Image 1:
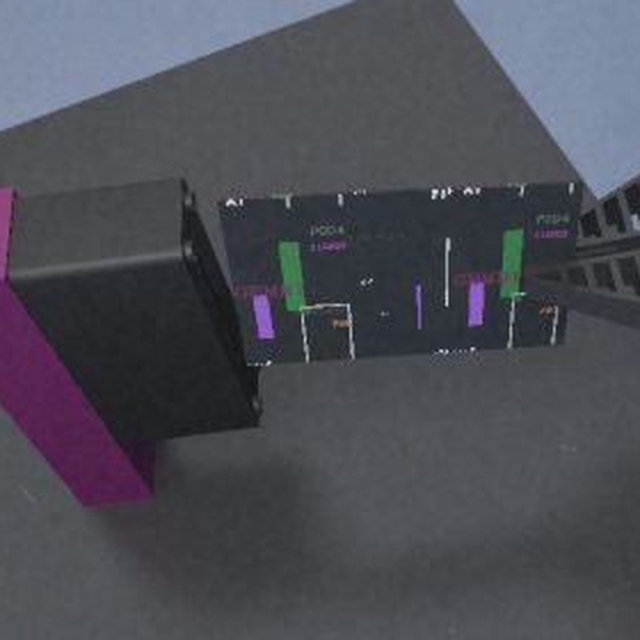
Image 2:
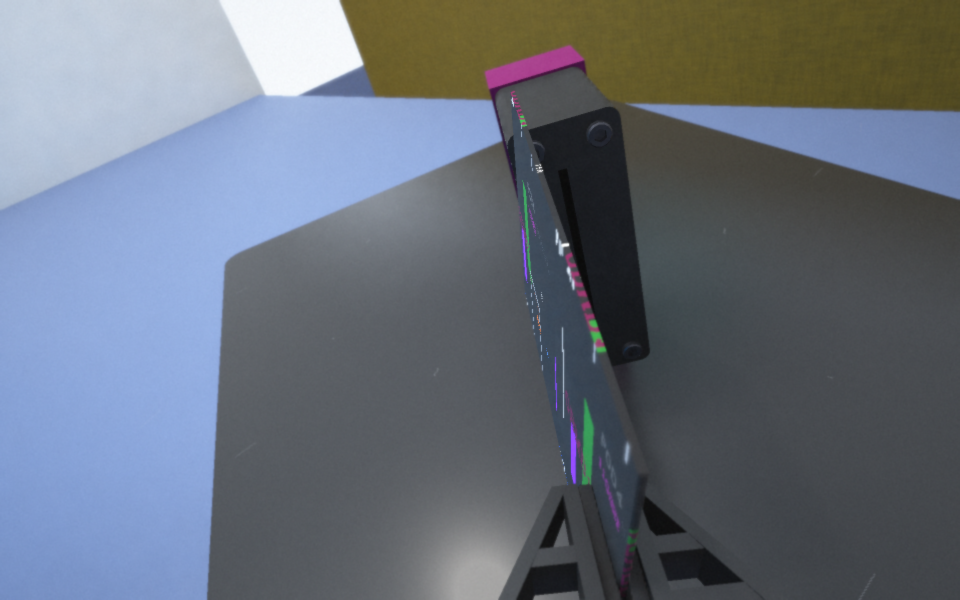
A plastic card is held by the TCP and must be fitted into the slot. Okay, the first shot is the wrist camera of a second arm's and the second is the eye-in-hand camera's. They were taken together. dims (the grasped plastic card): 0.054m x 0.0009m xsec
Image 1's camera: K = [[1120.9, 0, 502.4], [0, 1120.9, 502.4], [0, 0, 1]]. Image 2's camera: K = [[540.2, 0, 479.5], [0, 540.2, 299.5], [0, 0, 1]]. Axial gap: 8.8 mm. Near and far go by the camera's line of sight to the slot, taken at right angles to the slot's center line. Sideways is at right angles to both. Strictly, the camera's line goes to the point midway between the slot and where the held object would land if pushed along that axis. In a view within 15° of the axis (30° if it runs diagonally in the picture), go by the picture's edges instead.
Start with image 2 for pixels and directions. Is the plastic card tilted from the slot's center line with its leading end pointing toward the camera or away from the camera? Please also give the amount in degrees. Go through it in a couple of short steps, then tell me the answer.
Leading end at [520, 205]
50 mm back along its center line: [562, 364]
If it were straight, that would be at [554, 340]
The difference has a component of 26.6 px away from the camera
At about 4.64 px/mm, that's 26.6 / 4.64 = 5.7 mm
Its tail end leans asin(5.7 / 50) = 7° that way, so its leading end points toward the camera
=> Toward, 7°
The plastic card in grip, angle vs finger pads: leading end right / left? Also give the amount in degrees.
Left, 1°
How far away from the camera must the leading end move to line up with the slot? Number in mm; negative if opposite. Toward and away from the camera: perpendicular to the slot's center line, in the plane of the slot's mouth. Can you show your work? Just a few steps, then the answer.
Image 2: leading end at [520, 205], slot at [581, 262]
Image 1: leading end at [232, 288], slot at [223, 317]
Let g be the gap along the axis, d the offset away from image 2's camera, and s the offset to the right in image 2
s ≈ -9.8 mm
In image 2 it looks -17.7 mm out along the axis: 0.56 g + 0.83 d + 0.05 s = -17.7
In image 1 it looks 3.4 mm out along the axis: 0.98 g + 0.16 d + 0.11 s = 3.4
Solving: g = 8.9 mm, d = -26.8 mm
=> 26.8
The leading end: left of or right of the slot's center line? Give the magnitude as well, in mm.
Left, 9.8 mm
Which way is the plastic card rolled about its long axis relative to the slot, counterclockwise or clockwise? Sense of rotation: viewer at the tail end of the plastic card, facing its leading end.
Clockwise
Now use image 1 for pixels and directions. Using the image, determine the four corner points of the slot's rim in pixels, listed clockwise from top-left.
[195, 247], [248, 370], [248, 377], [195, 254]
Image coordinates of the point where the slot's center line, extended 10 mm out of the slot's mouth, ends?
[260, 312]
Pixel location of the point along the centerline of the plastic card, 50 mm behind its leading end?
[433, 276]
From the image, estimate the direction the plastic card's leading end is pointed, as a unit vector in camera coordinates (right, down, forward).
[-0.99, 0.08, -0.13]
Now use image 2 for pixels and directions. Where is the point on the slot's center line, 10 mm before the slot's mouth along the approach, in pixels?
[588, 282]
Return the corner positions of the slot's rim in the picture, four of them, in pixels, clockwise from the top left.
[557, 171], [567, 168], [599, 336], [592, 338]
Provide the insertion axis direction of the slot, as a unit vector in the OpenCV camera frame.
[-0.05, -0.57, 0.82]
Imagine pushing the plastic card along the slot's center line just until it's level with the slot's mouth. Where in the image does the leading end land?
[516, 190]
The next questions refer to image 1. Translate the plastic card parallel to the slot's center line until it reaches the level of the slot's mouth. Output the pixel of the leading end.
[197, 293]
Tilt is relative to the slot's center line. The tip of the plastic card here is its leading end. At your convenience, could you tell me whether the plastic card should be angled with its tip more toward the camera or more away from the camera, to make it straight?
Away
